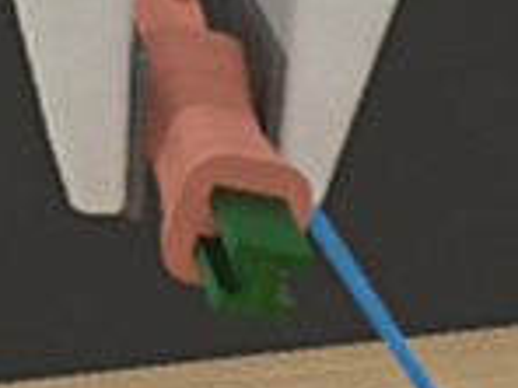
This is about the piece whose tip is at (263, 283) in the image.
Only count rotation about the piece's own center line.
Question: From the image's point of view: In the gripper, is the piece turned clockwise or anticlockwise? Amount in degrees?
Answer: Clockwise, 14 degrees

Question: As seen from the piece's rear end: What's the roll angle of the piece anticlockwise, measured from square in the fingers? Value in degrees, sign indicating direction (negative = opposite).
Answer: 14

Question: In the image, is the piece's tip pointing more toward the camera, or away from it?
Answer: Toward

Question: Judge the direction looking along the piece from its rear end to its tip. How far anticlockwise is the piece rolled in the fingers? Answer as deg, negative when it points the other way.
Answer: 14

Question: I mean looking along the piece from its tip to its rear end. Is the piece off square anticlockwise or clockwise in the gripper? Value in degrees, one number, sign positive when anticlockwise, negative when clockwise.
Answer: -14
